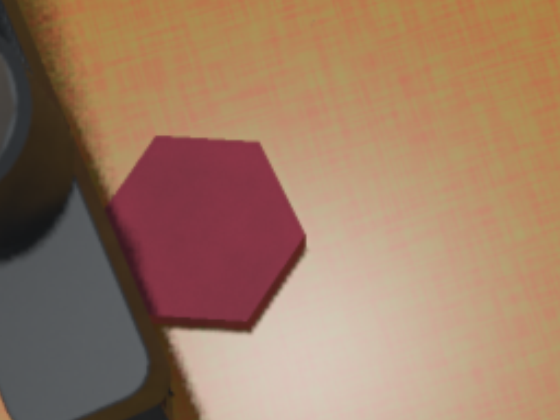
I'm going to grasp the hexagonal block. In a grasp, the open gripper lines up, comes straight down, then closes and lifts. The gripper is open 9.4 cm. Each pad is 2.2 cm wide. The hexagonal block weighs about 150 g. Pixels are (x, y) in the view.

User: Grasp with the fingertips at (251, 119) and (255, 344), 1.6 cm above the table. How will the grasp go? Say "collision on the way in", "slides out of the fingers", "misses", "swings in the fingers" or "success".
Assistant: success
